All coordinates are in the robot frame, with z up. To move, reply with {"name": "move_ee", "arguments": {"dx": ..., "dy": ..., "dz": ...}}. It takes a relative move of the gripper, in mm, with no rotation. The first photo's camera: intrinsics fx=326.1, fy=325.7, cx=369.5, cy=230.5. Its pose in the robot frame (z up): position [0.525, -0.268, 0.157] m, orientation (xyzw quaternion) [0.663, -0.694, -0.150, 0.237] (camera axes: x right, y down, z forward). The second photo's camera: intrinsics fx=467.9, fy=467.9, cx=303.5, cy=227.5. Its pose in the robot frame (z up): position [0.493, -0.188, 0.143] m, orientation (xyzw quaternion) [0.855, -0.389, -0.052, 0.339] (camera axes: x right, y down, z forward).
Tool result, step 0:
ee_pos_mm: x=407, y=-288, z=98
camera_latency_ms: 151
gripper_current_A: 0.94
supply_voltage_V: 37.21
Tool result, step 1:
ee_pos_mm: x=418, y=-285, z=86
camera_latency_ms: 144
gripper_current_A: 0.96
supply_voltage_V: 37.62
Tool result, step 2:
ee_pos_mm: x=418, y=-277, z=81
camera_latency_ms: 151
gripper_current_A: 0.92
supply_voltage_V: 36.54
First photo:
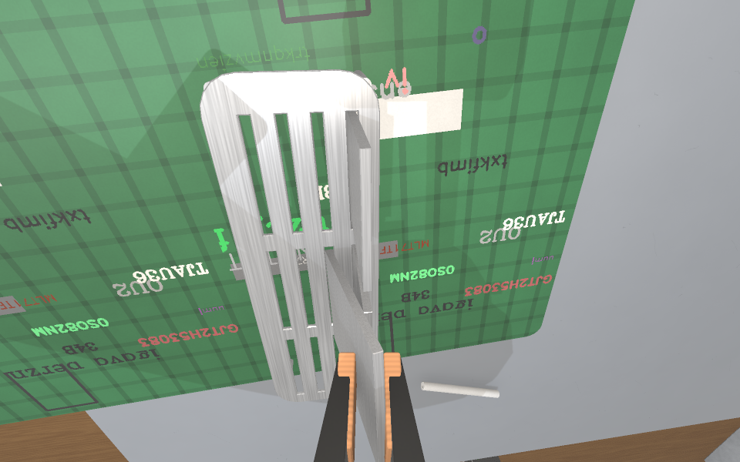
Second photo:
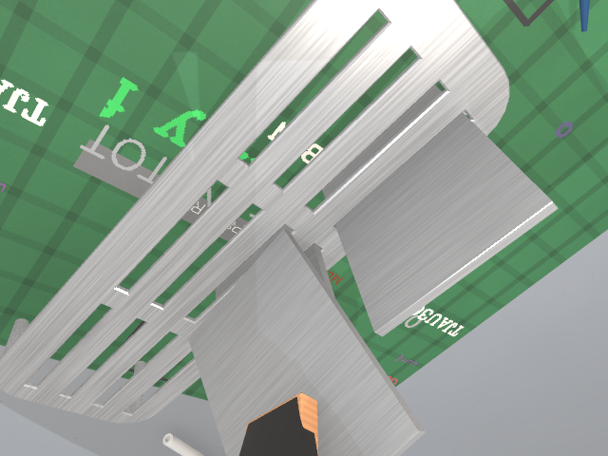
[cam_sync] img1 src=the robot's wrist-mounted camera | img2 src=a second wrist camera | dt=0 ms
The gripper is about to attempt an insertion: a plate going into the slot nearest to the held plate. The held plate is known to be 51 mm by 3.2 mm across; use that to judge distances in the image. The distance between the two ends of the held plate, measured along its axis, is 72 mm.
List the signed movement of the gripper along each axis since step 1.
x=0, y=8, z=-5

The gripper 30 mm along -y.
{"name": "move_ee", "arguments": {"dx": 0, "dy": -30, "dz": 0}}
